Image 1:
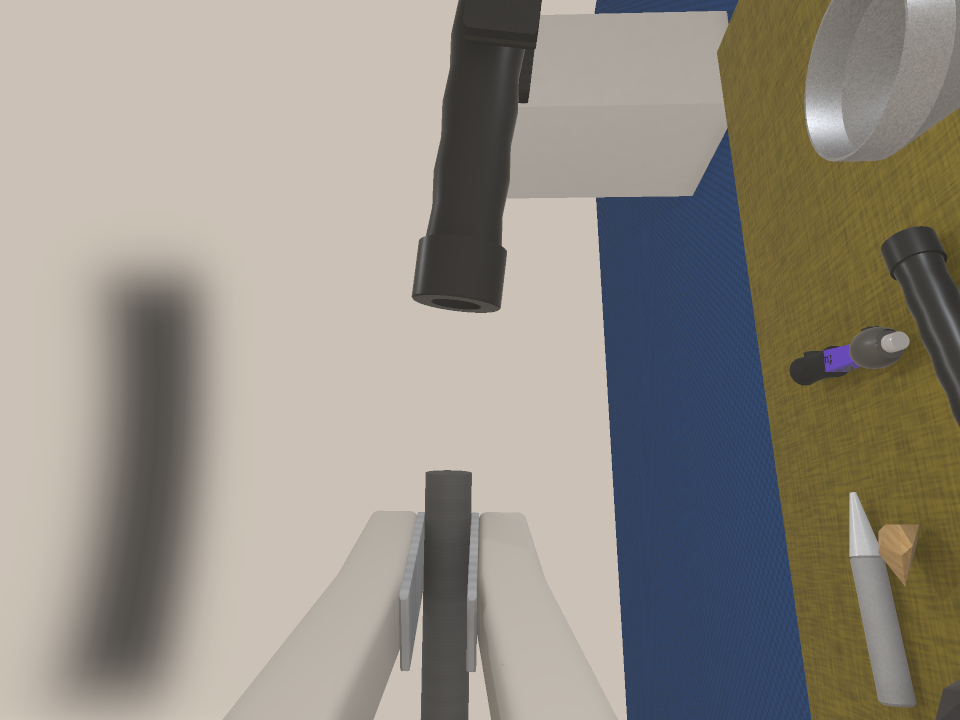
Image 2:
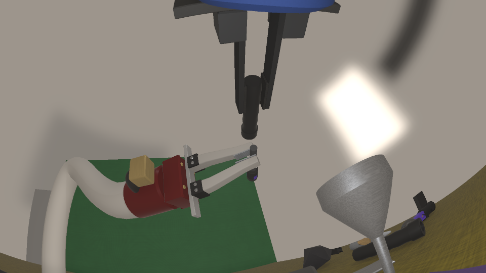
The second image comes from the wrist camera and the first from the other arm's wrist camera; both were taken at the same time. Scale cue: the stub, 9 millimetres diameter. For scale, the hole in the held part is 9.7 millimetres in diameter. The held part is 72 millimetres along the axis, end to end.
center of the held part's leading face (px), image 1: (456, 304)
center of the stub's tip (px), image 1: (448, 472)
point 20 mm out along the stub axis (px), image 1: (450, 369)
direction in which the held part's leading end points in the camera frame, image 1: [-0.12, 0.99, -0.08]
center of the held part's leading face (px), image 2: (249, 133)
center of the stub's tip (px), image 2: (253, 147)
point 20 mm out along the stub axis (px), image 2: (254, 137)
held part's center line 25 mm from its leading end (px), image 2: (250, 118)
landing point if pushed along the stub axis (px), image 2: (248, 149)
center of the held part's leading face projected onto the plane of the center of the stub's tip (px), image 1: (453, 476)

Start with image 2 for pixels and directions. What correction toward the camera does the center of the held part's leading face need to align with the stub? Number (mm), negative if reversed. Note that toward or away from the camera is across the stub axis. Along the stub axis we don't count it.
-3

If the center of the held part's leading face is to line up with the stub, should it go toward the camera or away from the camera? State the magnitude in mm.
away, 3 mm

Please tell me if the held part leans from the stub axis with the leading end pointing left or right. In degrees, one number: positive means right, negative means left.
-2.0

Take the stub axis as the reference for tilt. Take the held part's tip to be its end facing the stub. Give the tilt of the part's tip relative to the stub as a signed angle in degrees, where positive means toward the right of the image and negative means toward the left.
-2.0°

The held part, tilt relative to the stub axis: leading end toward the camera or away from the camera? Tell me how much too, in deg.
away, 5.7 degrees

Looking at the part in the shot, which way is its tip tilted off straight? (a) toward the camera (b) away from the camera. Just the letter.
b

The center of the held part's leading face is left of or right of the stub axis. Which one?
left
